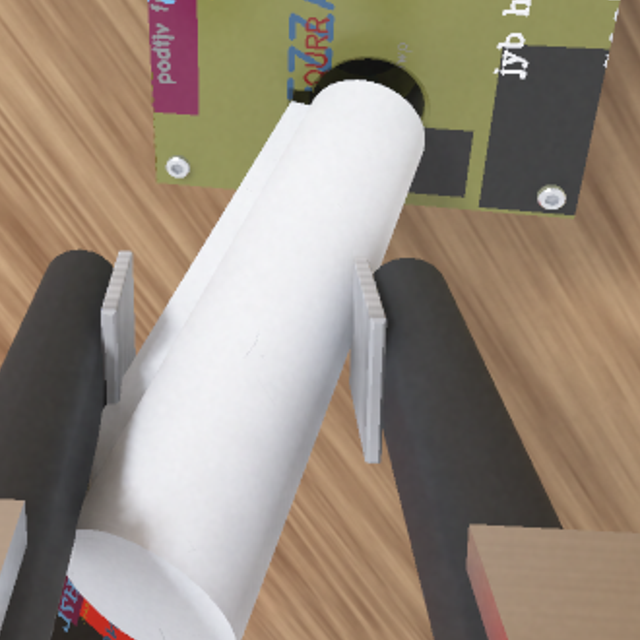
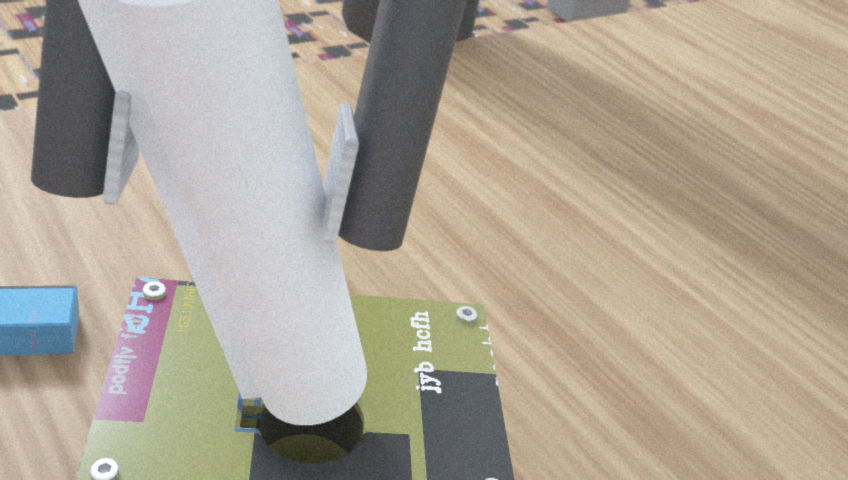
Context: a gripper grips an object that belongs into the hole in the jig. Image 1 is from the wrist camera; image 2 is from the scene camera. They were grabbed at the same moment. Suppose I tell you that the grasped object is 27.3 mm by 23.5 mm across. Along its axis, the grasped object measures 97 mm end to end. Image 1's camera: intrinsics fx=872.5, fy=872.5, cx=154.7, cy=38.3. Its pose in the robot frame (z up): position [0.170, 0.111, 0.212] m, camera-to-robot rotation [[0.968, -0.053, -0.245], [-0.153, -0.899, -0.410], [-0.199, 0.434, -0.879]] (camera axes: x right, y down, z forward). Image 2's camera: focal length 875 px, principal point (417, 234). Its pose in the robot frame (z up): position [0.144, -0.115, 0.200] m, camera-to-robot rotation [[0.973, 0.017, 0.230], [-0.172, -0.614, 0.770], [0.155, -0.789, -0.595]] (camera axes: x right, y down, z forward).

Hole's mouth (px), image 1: (366, 110)
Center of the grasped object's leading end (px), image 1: (365, 129)
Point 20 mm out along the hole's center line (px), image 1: (368, 163)
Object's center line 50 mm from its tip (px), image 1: (280, 309)
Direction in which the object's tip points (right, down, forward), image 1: [0.45, -0.49, 0.75]
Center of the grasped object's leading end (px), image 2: (313, 379)
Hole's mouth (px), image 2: (312, 417)
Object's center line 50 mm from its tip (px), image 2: (261, 209)
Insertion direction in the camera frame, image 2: [-0.15, 0.79, 0.59]
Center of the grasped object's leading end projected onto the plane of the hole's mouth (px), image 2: (309, 411)
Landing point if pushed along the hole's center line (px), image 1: (364, 103)
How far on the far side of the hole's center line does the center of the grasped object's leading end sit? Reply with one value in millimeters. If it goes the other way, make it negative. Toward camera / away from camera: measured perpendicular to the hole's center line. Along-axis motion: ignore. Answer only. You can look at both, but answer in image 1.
-1.7
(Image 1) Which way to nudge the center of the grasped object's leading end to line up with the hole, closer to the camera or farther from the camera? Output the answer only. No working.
Farther
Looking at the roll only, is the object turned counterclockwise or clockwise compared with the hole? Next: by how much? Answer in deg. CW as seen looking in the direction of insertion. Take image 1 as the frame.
0°
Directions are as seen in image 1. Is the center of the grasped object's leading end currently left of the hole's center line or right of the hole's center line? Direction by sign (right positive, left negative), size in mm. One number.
-0.4
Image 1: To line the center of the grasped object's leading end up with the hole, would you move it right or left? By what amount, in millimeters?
Right, 0.4 mm
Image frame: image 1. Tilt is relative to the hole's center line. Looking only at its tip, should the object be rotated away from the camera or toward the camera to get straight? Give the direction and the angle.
Away from the camera, 4°
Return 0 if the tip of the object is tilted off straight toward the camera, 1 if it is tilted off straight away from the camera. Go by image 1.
0
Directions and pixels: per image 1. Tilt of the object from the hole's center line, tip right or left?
Right
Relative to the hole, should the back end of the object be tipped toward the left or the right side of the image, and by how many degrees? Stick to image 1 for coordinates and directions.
Toward the right side, 16 degrees
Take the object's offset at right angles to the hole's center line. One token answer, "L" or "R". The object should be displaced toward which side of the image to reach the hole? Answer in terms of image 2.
R
